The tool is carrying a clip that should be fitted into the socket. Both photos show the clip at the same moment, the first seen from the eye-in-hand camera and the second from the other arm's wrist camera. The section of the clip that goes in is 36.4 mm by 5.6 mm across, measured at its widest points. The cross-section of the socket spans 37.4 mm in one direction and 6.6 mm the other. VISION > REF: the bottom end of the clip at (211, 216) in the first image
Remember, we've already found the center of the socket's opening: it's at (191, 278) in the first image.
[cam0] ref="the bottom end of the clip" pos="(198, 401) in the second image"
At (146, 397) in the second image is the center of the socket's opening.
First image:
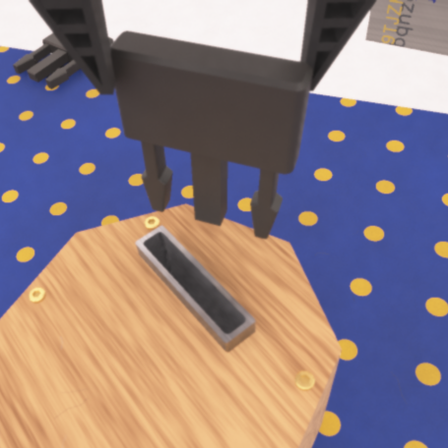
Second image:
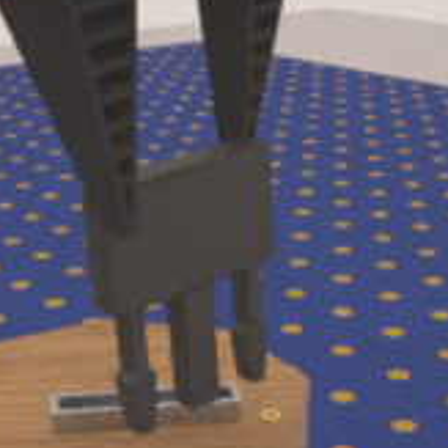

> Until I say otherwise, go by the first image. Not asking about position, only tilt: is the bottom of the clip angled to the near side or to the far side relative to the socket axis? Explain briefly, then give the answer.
Bottom at (211, 216)
30 mm back along its center line: (209, 132)
If it were straight, that would be at (200, 130)
The difference has a component of 3.5 px to the near side
At about 2.93 px/mm, that's 3.5 / 2.93 = 1.2 mm
Its rear end leans asin(1.2 / 30) = 2° that way, so its bottom points to the far side
Answer: far side
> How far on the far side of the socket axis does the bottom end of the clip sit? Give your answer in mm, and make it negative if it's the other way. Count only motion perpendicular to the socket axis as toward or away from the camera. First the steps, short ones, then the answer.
The first image: bottom at (211, 216), socket at (191, 278)
The second image: bottom at (198, 401), socket at (146, 397)
Let g be the gap along the axis, d the offset away from the first image's camera, and s the offset to the right in the first image
s ≈ 7.8 mm
In the first image it looks 15.4 mm out along the axis: 0.56 g + 0.83 d - 0.04 s = 15.4
In the second image it looks -1.2 mm out along the axis: 0.9 g - 0.19 d - 0.39 s = -1.2
Solving: g = 5.3 mm, d = 15.4 mm
Answer: 15.4
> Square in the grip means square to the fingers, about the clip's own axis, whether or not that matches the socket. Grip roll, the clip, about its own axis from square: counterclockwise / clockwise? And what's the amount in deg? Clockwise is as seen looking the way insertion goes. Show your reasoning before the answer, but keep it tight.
Across its bottom, its midline runs from (155, 201) to (270, 231)
Square in the fingers, that would run from (150, 217) to (272, 215)
So it's rolled about 19° clockwise
Answer: clockwise, 19°
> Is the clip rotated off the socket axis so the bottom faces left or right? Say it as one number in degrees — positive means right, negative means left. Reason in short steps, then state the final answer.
Bottom at (211, 216)
30 mm back along its center line: (209, 132)
If it were straight, that would be at (200, 130)
The difference has a component of 7.8 px right
At about 4.47 px/mm, that's 7.8 / 4.47 = 1.7 mm
Its rear end leans asin(1.7 / 30) = 3° that way, so its bottom points left
Answer: -3
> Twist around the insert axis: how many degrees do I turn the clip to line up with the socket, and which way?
33°, clockwise
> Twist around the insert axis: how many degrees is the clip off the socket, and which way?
33°, counterclockwise
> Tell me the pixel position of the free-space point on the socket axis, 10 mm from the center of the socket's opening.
(186, 256)
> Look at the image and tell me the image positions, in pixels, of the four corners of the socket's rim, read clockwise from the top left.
(141, 242), (160, 230), (248, 320), (226, 336)
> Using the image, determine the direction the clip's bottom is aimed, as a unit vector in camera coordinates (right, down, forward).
[0.03, 0.59, 0.80]
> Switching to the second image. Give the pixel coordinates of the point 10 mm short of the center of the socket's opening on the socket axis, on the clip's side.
(144, 354)
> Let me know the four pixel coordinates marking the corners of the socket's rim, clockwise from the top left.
(57, 396), (229, 385), (234, 398), (58, 410)
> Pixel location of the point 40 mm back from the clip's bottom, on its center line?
(183, 212)
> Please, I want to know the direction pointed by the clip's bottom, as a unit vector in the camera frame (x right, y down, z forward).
[0.06, 0.90, 0.44]
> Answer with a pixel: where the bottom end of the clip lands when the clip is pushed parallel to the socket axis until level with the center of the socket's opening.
(198, 425)
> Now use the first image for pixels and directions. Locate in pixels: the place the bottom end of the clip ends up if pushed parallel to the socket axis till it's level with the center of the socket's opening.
(212, 228)
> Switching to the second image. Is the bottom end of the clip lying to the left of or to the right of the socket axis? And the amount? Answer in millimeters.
right, 10.8 mm
